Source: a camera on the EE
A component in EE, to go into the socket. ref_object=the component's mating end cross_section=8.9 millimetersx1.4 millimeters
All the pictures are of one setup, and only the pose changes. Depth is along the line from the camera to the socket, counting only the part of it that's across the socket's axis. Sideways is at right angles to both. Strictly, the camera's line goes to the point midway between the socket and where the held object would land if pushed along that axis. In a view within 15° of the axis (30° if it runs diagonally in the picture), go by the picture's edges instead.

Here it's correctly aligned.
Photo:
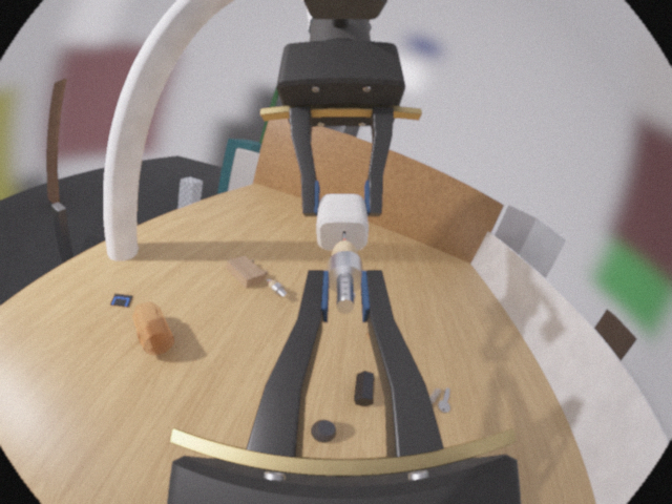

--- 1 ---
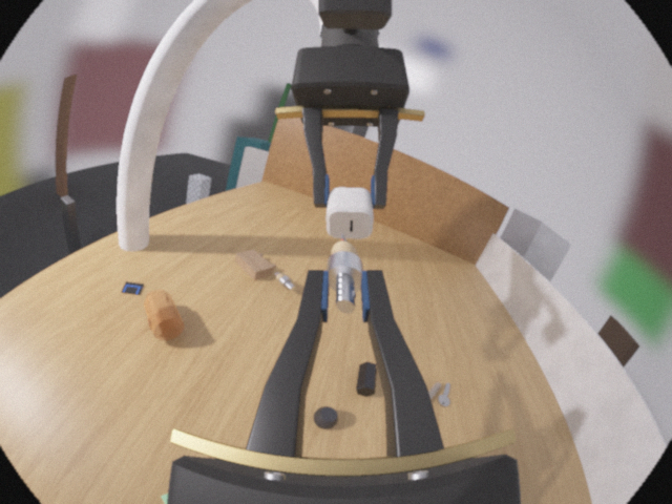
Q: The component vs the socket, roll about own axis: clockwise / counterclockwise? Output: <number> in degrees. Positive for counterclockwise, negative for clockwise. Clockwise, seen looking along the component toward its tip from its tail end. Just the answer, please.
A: 23

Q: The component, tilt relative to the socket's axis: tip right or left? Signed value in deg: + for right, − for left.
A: -2

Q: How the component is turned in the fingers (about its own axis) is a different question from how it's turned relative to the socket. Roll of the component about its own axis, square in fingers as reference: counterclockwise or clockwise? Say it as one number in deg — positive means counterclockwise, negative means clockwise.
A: 23

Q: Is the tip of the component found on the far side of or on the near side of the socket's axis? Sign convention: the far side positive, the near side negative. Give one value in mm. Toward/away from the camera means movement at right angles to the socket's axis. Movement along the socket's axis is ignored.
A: -3.0

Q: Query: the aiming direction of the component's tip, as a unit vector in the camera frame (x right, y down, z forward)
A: [0.02, -0.68, 0.73]

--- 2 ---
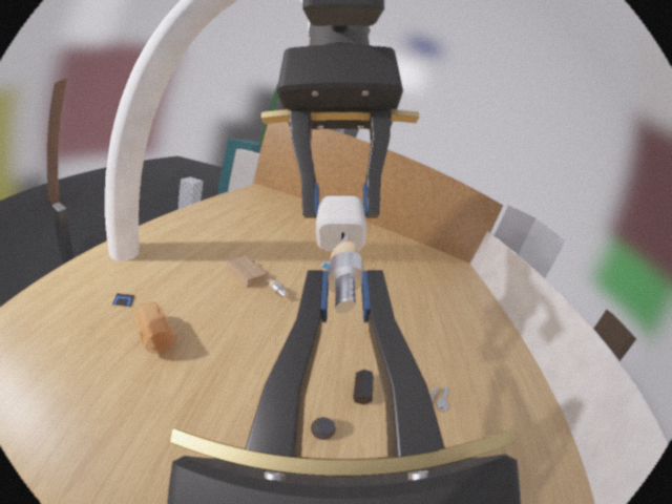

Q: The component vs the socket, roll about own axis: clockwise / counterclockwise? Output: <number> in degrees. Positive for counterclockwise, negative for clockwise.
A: -31

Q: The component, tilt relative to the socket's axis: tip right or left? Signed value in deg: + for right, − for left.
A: 0

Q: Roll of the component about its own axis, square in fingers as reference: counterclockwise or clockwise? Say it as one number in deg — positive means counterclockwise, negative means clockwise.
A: -31

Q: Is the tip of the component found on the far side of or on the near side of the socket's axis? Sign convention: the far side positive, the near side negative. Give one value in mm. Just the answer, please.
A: -3.3

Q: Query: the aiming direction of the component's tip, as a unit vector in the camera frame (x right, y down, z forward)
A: [0.02, -0.68, 0.73]

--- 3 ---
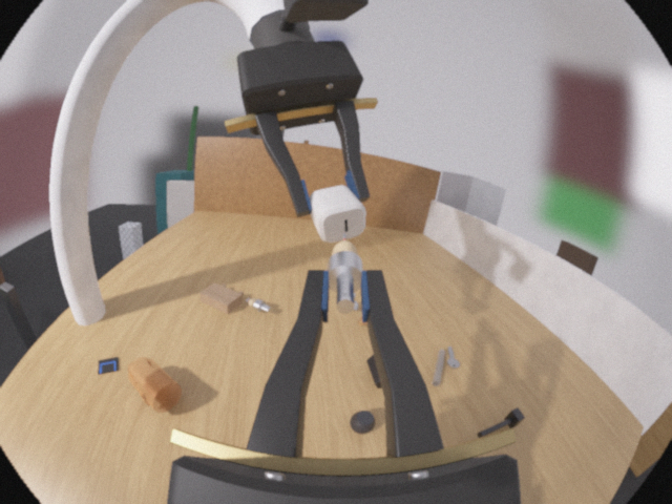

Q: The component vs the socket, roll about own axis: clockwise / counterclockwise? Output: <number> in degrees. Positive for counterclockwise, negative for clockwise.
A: -3

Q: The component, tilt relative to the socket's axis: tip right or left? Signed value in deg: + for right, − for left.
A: 18

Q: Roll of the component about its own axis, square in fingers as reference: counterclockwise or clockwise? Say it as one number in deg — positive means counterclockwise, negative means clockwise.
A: 0

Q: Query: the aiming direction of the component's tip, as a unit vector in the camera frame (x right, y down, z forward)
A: [0.02, -0.68, 0.73]

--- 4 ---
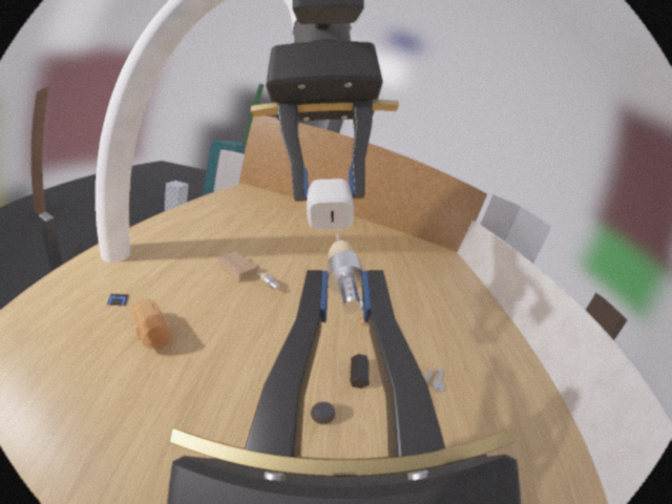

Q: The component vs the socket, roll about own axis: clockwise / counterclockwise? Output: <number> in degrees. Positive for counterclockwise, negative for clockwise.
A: 0

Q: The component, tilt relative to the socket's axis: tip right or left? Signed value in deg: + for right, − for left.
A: -4

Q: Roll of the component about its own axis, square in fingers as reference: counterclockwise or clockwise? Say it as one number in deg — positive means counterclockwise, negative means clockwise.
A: 0

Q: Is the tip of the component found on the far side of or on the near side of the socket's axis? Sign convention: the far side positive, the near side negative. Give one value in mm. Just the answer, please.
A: 0.4

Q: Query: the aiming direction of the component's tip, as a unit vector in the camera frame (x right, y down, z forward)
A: [-0.12, -0.69, 0.72]
